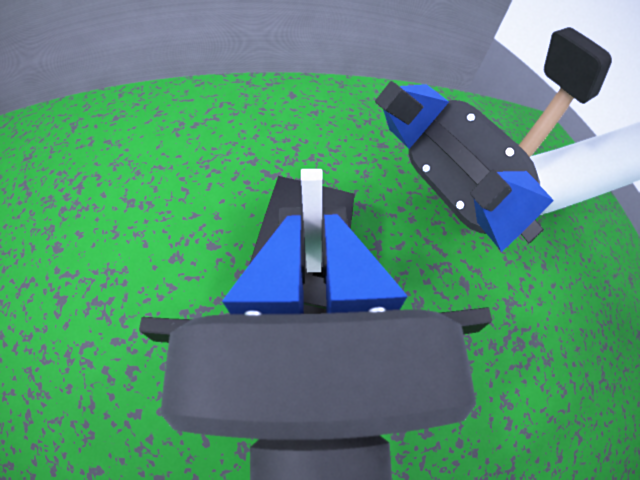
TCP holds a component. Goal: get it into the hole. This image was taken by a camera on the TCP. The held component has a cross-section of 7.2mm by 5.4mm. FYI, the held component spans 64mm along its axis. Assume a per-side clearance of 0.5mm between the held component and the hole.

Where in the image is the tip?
[313, 267]
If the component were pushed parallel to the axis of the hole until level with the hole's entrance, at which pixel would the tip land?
[312, 270]
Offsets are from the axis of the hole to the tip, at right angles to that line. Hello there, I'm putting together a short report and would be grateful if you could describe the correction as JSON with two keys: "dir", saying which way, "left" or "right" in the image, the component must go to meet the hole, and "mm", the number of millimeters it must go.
{"dir": "right", "mm": 4.2}
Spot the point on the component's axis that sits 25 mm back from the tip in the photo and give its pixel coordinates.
[313, 239]
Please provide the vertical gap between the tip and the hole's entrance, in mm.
3.6
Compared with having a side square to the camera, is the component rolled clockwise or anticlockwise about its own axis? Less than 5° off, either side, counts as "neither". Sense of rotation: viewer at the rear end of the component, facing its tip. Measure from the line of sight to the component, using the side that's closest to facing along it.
neither
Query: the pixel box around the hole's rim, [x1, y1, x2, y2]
[312, 265, 329, 279]
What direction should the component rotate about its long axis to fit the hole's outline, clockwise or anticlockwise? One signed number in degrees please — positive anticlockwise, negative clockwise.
-10
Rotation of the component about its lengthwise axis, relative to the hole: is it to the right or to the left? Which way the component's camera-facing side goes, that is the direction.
Right
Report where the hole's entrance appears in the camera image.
[320, 272]
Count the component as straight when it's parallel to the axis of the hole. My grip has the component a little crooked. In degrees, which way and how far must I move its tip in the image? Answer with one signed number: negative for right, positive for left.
10°
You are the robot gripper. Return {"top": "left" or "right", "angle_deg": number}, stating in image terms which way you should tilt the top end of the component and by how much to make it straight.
{"top": "right", "angle_deg": 10}
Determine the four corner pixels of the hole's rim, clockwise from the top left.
[314, 265], [329, 268], [327, 279], [312, 275]
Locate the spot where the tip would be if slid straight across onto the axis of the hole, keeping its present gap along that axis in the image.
[322, 268]
